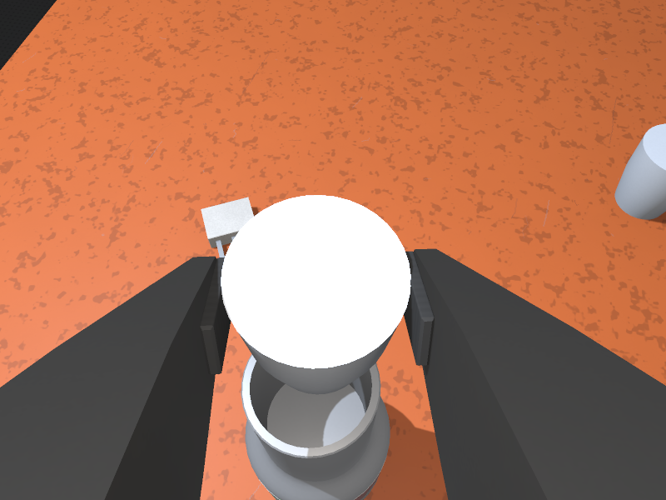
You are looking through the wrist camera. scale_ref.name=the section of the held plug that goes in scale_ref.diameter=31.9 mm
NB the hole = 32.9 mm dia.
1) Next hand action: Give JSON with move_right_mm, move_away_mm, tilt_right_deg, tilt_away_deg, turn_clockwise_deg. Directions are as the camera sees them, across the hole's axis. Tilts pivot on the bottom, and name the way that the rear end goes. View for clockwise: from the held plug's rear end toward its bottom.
{"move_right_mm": -3.2, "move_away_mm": -4.7, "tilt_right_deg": -1, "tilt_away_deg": 4, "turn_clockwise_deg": 0}
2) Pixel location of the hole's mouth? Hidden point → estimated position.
x=310, y=383
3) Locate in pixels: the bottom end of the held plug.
x=318, y=342
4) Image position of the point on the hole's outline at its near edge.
x=318, y=447
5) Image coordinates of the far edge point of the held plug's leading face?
x=312, y=294
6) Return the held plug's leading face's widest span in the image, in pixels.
103 px
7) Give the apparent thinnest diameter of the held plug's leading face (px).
99 px
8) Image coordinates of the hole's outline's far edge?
x=304, y=327
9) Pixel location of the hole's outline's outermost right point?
x=371, y=375
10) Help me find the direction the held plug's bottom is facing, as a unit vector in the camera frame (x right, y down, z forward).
[-0.01, 0.46, 0.89]
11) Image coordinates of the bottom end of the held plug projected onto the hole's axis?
x=307, y=362
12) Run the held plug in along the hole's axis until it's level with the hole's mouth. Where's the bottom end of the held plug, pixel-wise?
x=320, y=365
